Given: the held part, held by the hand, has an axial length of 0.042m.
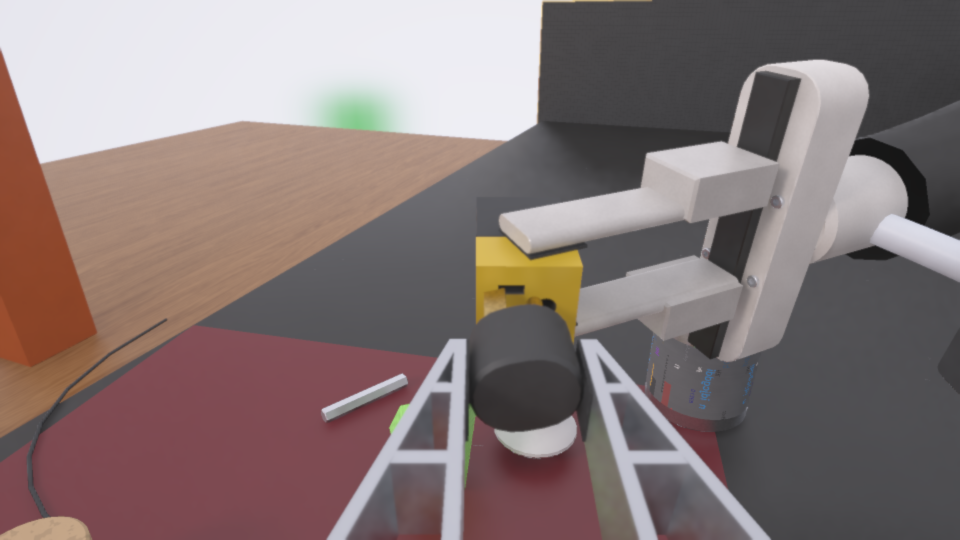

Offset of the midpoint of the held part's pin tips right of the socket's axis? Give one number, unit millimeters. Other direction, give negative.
-3.6
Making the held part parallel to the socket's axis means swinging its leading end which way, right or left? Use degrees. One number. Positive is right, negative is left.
+0.8
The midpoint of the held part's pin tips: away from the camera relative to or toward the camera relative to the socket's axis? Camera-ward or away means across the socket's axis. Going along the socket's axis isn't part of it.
toward
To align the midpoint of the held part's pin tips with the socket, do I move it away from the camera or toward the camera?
away
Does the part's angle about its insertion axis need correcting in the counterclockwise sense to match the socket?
No.
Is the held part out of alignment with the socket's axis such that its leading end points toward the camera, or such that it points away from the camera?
away
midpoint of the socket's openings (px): (527, 307)
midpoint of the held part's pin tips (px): (514, 305)
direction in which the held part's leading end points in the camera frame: [-0.01, -0.46, 0.89]
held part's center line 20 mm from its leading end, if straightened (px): (519, 347)
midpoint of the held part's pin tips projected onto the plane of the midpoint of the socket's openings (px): (514, 302)
